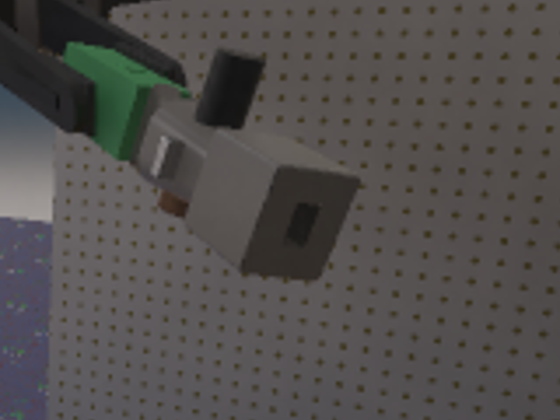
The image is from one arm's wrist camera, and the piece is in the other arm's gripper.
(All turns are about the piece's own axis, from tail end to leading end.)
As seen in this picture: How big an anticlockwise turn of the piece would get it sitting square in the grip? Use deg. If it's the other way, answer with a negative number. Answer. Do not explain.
18
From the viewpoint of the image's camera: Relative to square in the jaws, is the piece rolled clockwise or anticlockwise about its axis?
clockwise
